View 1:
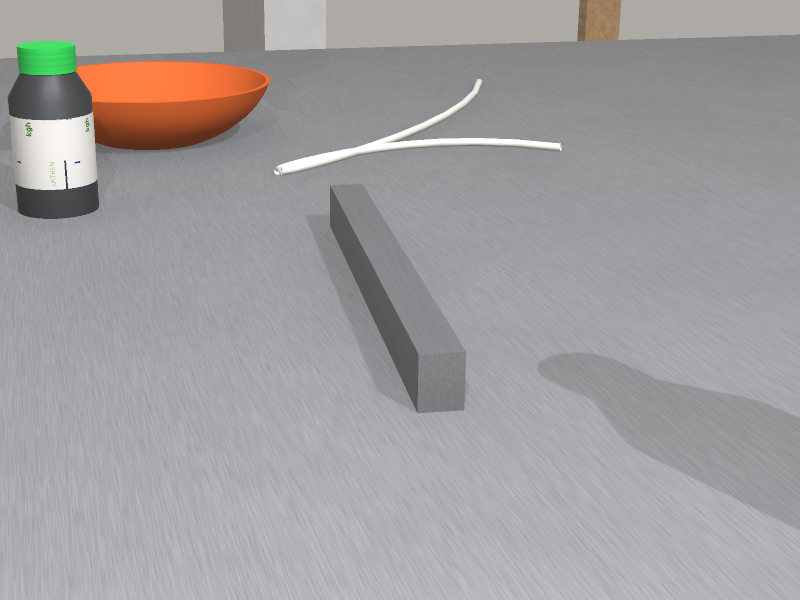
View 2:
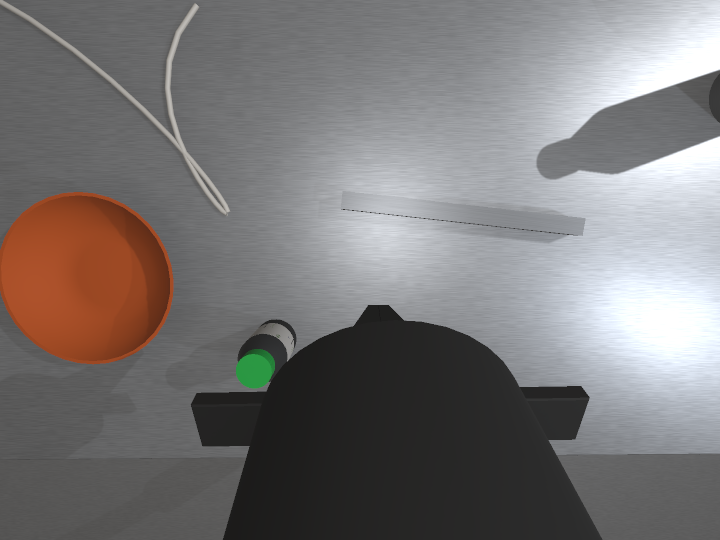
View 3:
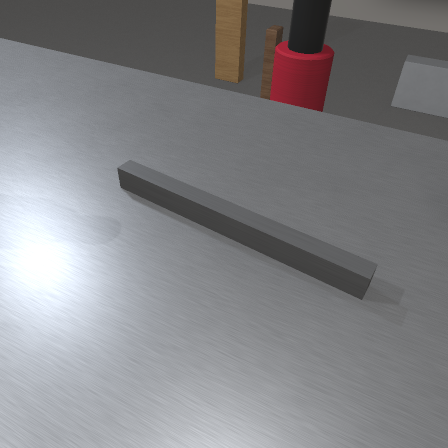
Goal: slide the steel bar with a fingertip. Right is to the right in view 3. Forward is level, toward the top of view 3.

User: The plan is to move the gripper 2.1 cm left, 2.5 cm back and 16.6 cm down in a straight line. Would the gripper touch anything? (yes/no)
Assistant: no
